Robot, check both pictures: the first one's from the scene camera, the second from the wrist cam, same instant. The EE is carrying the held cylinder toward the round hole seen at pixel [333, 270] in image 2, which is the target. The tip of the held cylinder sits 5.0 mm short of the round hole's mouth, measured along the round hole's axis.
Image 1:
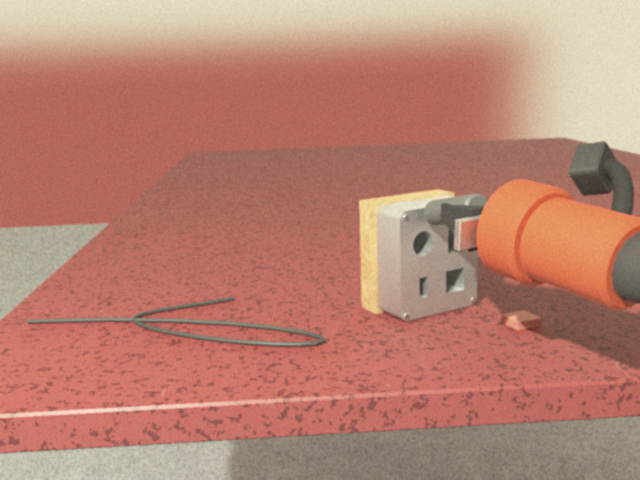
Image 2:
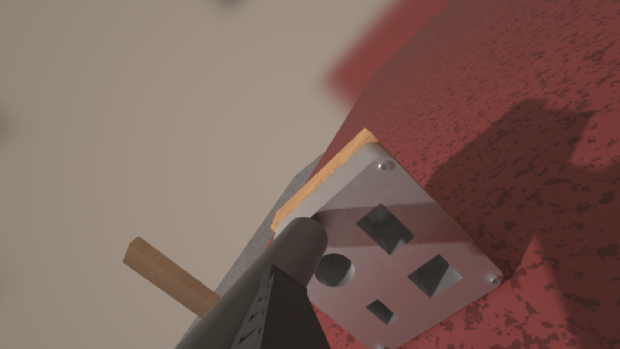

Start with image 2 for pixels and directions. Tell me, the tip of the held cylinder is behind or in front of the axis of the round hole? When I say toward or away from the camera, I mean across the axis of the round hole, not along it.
in front

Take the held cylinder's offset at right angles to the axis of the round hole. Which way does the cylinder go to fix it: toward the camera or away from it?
Away from the camera, 26 mm.

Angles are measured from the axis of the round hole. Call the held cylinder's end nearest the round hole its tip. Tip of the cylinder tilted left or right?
Right

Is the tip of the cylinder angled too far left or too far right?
Too far right

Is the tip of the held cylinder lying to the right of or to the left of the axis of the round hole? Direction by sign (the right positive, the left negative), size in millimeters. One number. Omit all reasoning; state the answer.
-14

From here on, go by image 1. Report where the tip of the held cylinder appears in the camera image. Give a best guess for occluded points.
(434, 212)

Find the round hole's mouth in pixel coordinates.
(423, 243)

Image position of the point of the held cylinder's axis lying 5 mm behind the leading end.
(436, 212)

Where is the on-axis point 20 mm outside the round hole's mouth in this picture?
(437, 247)

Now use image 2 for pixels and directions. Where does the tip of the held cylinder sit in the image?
(308, 235)

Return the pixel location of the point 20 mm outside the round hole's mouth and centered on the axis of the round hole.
(335, 299)

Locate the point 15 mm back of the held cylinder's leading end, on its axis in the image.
(296, 251)

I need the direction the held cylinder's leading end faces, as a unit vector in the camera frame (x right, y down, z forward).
[0.35, -0.28, 0.90]

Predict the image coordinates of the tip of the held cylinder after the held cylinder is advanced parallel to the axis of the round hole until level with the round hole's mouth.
(308, 229)

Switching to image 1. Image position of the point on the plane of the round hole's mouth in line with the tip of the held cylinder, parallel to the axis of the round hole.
(430, 211)

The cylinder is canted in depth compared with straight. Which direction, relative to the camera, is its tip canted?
Away from the camera
